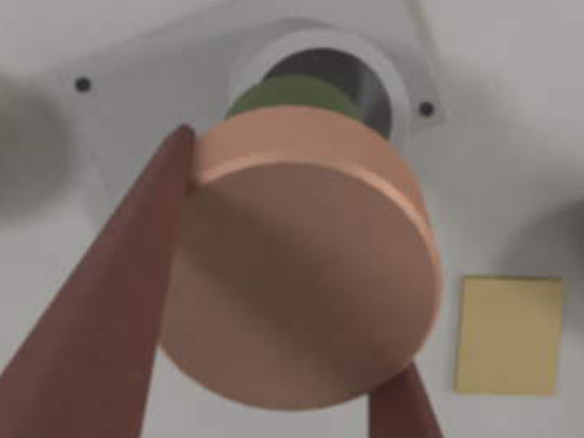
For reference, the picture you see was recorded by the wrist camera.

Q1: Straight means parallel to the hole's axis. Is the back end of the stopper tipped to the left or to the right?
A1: left
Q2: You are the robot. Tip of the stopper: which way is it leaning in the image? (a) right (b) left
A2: a
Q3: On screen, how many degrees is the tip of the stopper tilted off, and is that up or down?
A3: 14°, up
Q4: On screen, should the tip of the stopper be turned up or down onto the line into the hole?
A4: down
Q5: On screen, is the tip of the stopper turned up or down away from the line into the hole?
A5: up
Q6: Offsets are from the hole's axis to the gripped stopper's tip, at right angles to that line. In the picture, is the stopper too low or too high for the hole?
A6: It's too low in the picture.
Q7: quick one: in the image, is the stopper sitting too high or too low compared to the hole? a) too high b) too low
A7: b
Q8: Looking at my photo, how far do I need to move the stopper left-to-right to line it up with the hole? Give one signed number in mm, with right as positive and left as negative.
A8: +7.1 mm
